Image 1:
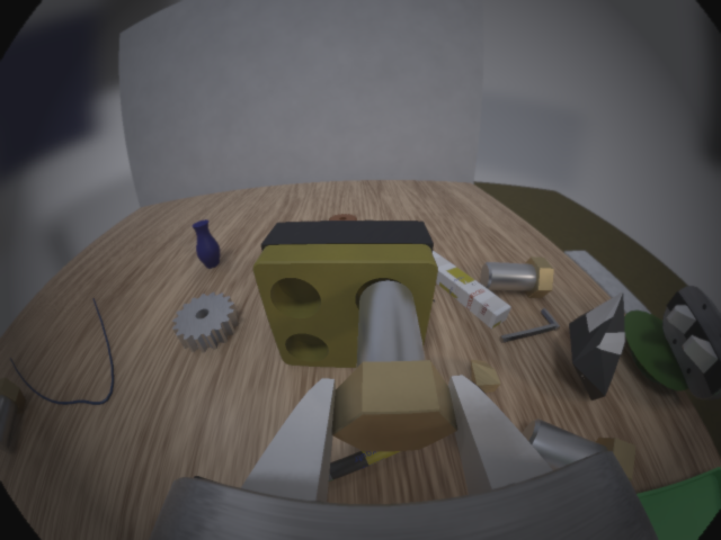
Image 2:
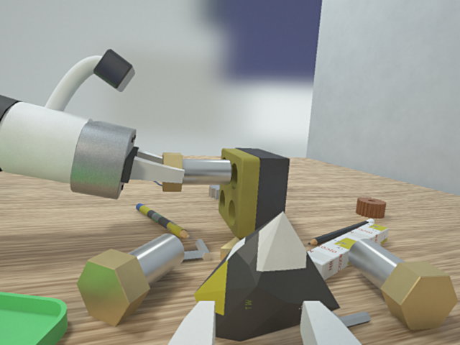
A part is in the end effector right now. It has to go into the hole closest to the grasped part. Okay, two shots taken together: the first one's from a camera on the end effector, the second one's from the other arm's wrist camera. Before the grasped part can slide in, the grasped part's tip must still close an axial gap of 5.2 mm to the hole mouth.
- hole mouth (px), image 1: [382, 300]
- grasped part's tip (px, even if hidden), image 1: [386, 300]
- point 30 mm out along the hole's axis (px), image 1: [385, 344]
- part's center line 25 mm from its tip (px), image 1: [389, 338]
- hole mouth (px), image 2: [234, 176]
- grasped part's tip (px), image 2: [229, 172]
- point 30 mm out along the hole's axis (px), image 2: [205, 175]
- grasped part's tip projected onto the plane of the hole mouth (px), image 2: [234, 172]
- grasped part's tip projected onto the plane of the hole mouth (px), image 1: [385, 293]

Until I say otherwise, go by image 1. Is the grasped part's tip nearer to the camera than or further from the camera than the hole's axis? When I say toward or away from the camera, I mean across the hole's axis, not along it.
nearer

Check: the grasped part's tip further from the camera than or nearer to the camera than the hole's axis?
nearer

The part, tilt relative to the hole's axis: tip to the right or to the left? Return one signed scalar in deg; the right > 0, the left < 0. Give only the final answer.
0
